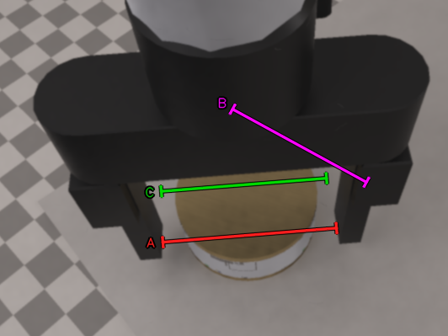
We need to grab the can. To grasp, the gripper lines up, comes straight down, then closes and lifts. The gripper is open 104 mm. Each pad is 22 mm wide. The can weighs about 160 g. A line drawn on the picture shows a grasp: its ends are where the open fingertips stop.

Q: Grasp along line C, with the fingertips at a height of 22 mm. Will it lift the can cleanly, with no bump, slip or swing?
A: Yes
